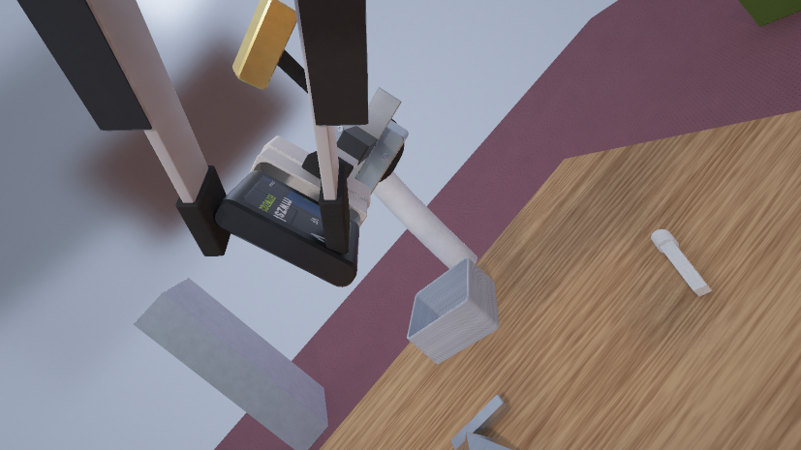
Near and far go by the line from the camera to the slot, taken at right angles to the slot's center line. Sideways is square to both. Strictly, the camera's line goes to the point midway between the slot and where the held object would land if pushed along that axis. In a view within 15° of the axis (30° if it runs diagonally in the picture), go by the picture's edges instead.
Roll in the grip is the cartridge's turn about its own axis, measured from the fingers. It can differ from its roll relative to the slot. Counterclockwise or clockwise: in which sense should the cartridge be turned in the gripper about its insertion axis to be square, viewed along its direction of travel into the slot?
Counterclockwise

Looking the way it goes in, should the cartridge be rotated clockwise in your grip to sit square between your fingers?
No

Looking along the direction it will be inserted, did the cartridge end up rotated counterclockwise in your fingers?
No
